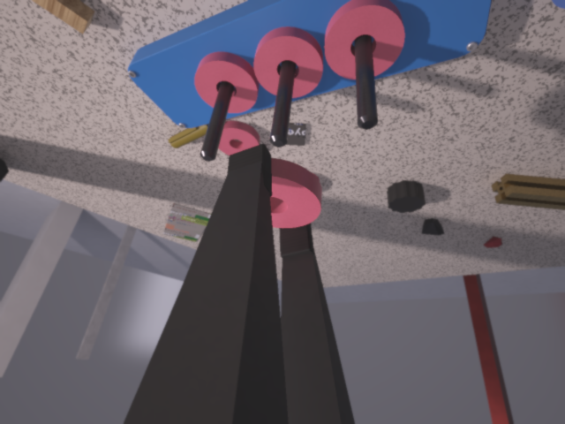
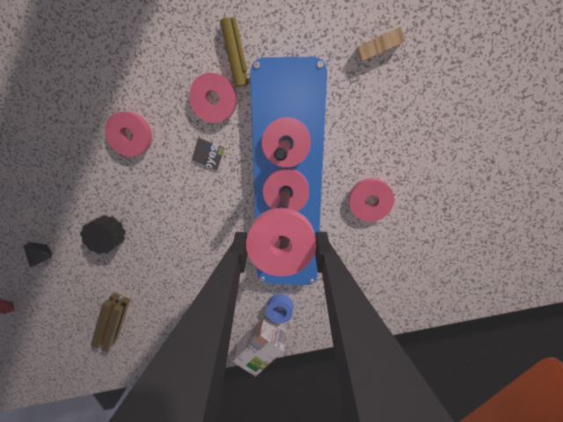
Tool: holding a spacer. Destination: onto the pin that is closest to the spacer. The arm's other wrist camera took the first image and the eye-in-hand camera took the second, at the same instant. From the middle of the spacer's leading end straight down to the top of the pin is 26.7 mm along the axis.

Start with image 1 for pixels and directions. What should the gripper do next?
Tilt the spacer's tail end 3° right and 3° away from the camera, pivoting on its leading end. Move the spacer 0.1 cm left and 0.4 cm away from the camera. Then push it straight on.
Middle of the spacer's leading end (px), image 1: [275, 188]
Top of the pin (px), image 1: [278, 143]
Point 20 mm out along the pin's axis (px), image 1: [273, 179]
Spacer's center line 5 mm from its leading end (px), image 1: [273, 198]
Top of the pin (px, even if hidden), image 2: [280, 216]
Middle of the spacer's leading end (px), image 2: [281, 239]
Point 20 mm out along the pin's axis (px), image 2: [277, 229]
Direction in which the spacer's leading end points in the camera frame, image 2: [0.01, -0.32, 0.95]
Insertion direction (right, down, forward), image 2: [0.08, -0.33, 0.94]
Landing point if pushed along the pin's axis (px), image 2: [284, 221]
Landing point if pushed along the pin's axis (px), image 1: [281, 138]
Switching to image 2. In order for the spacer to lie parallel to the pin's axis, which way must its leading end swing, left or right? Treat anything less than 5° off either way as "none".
none
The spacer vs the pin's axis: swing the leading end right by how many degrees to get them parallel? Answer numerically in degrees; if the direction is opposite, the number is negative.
4
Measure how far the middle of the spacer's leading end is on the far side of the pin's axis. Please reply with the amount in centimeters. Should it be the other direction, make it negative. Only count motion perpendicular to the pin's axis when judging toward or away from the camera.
0.3
